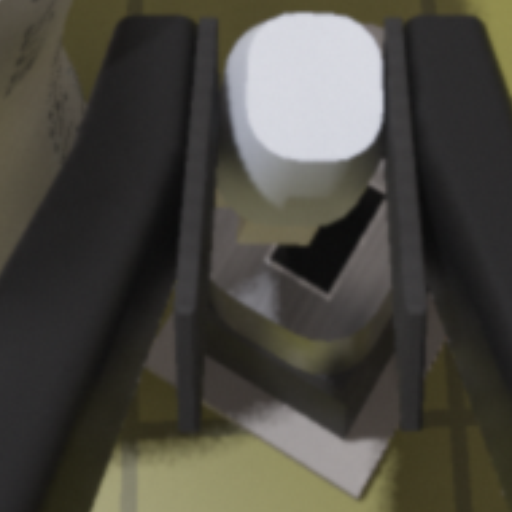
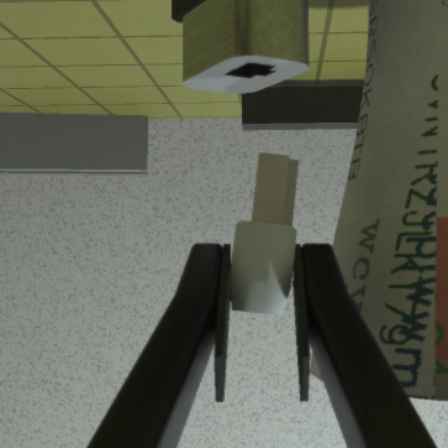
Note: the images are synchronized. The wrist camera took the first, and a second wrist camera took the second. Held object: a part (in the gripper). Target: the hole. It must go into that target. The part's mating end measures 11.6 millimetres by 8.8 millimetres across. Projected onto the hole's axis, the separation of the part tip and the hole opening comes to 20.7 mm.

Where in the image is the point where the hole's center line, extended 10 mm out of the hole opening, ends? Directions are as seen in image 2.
(249, 113)

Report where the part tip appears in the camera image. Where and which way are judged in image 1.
(273, 182)

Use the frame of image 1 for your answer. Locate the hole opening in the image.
(328, 227)

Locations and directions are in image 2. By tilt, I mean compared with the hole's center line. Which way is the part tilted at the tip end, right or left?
Right

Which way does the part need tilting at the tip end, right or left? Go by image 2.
Left

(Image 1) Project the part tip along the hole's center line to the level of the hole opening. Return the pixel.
(278, 242)

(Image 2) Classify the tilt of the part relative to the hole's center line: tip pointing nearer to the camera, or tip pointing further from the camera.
Further

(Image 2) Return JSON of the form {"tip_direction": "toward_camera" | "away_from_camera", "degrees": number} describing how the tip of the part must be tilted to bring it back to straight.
{"tip_direction": "toward_camera", "degrees": 4}

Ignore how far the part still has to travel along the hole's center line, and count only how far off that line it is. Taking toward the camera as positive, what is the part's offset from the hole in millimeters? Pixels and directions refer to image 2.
1.5 mm

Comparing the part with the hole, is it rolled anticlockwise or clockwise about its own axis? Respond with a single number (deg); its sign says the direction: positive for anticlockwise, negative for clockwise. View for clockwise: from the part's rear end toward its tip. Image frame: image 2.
31

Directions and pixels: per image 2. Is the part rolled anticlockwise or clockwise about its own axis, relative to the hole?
Anticlockwise

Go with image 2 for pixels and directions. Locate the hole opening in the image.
(249, 70)

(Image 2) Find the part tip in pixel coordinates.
(273, 159)

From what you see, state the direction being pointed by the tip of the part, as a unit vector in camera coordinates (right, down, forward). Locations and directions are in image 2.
[0.11, -0.97, 0.20]

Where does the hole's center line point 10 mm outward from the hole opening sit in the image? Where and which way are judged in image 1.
(328, 199)

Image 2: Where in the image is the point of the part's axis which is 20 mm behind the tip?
(263, 249)

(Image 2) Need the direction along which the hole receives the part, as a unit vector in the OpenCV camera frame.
[-0.01, -0.99, 0.13]

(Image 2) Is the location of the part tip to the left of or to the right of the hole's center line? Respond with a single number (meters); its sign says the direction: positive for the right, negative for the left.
0.0053

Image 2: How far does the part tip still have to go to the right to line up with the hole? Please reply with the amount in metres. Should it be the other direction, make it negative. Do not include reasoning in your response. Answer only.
-0.0053

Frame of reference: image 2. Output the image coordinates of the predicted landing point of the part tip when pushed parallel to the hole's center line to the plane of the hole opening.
(272, 68)

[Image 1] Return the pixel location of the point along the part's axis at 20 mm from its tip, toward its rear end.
(296, 129)

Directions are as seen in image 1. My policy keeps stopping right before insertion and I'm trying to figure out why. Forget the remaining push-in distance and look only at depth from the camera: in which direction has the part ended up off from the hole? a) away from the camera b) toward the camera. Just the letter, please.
b

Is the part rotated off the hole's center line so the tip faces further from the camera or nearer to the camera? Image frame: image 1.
Further

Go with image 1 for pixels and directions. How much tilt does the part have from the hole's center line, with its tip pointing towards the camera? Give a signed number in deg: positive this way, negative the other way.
-4

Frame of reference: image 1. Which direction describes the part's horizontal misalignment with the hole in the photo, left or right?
Left

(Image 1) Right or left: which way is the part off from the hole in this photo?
It's off to the left.
